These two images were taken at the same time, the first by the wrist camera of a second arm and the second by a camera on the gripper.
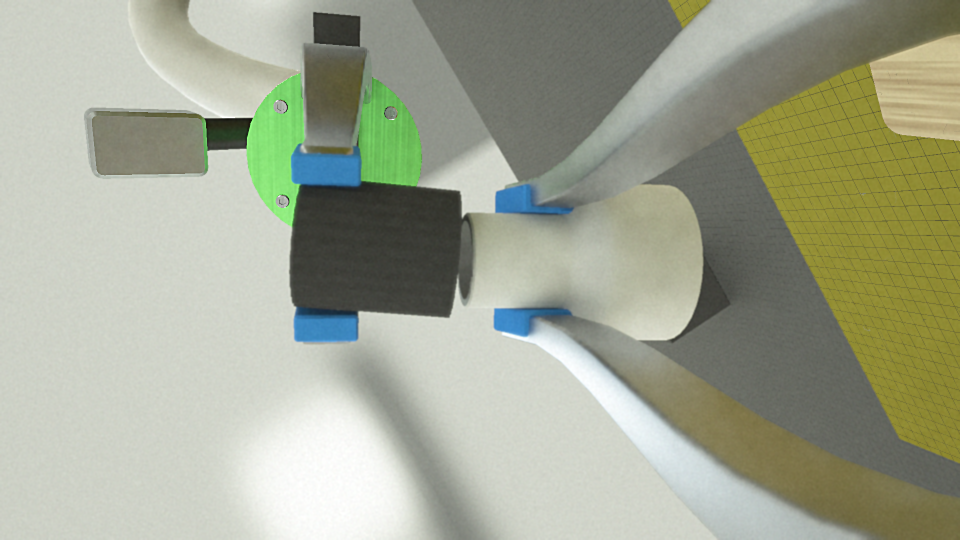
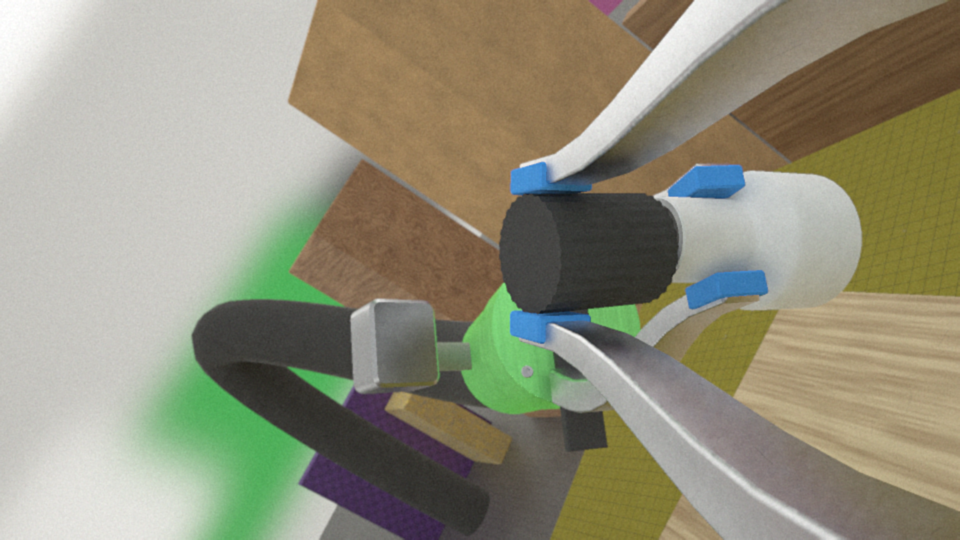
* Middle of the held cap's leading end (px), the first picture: [453, 254]
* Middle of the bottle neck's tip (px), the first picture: [464, 260]
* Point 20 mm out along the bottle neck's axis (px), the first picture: [366, 259]
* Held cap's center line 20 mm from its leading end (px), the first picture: [353, 245]
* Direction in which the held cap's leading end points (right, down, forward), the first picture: [0.99, 0.08, 0.13]
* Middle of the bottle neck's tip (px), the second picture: [656, 239]
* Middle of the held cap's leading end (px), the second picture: [639, 248]
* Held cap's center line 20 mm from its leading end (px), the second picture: [567, 252]
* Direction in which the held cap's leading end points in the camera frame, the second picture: [0.89, -0.06, 0.44]
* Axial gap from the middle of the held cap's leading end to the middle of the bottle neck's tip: 3 mm
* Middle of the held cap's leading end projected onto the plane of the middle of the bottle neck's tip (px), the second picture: [649, 248]
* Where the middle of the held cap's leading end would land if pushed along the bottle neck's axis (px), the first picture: [467, 254]
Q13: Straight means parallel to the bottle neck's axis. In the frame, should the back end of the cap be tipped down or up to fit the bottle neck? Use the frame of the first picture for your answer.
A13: down
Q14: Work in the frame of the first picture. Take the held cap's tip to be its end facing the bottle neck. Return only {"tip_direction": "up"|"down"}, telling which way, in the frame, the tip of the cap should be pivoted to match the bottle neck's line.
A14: {"tip_direction": "up"}
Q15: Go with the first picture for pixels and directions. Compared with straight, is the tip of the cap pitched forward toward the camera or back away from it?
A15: The tip is pitched forward toward the camera.
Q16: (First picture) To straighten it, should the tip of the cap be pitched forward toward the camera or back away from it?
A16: The tip should be pitched back away from the camera.
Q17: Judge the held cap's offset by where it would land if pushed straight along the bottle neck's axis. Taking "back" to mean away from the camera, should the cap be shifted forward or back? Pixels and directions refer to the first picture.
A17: back
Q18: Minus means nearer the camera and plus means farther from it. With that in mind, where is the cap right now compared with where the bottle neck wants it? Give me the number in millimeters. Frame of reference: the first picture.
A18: -3 mm
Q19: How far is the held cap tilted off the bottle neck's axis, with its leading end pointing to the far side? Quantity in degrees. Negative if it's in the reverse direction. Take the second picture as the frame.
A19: 5
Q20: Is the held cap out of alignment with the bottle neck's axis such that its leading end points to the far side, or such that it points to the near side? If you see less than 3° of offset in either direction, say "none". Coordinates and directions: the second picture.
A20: Far side
